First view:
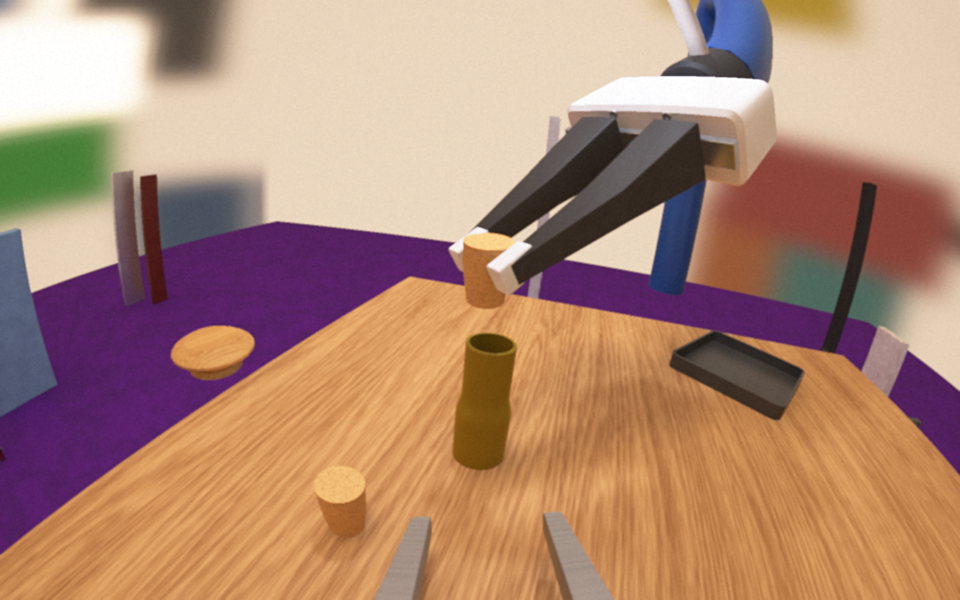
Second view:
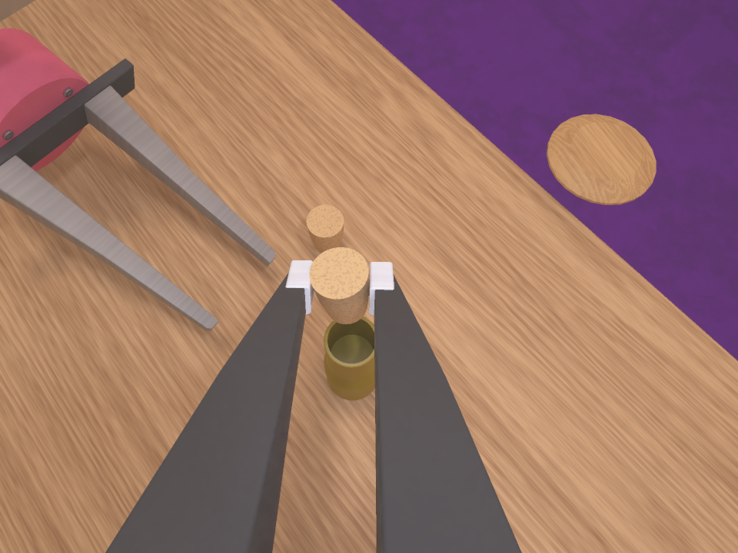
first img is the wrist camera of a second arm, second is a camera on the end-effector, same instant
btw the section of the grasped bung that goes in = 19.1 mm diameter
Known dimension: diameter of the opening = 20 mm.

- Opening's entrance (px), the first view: (491, 342)
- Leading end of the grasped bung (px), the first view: (485, 299)
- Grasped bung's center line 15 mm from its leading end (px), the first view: (487, 266)
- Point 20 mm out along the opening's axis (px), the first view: (496, 300)
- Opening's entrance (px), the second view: (351, 340)
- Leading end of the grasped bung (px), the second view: (346, 305)
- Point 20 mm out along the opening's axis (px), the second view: (351, 325)
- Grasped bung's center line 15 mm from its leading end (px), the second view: (342, 287)
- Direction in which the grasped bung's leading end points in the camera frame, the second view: [0.08, 0.48, 0.87]
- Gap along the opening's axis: 21.9 mm
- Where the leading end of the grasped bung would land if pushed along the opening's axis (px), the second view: (347, 323)
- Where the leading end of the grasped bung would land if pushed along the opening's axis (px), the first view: (480, 347)
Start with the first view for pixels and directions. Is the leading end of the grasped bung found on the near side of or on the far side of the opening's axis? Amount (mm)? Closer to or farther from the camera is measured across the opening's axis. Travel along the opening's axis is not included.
Near side, 5.8 mm
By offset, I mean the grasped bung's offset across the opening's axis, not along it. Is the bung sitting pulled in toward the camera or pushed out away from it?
Pulled in toward the camera, 5.8 mm.
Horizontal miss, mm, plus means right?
-4.8 mm
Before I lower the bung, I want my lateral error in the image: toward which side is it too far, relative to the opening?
The left.
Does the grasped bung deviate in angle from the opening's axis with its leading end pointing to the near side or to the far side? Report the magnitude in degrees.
Far side, 8°
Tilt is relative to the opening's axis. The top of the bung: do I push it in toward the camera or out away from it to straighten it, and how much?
Out away from the camera, 8 degrees
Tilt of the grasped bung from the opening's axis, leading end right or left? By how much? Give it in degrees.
Right, 2°
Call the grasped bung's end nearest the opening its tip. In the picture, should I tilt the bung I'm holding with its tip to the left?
Yes
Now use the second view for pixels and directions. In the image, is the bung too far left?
Yes
